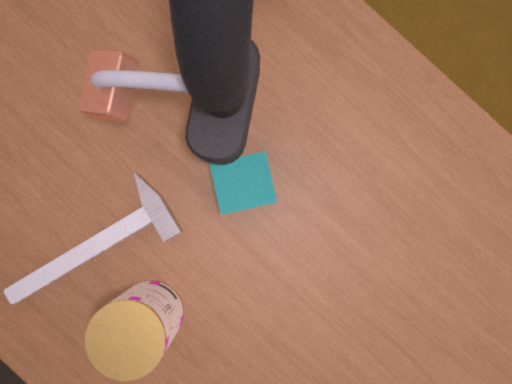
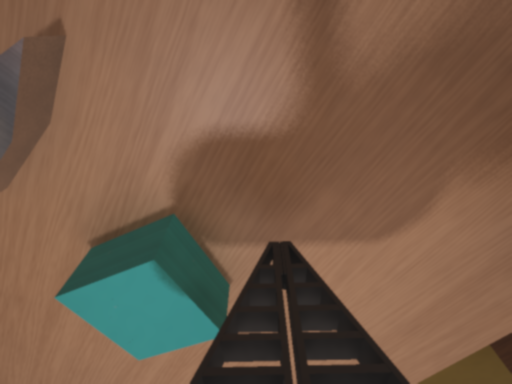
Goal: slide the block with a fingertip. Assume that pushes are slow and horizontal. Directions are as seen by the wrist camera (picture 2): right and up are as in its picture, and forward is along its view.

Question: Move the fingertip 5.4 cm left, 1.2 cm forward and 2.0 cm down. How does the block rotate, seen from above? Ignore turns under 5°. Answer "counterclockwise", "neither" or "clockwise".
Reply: neither
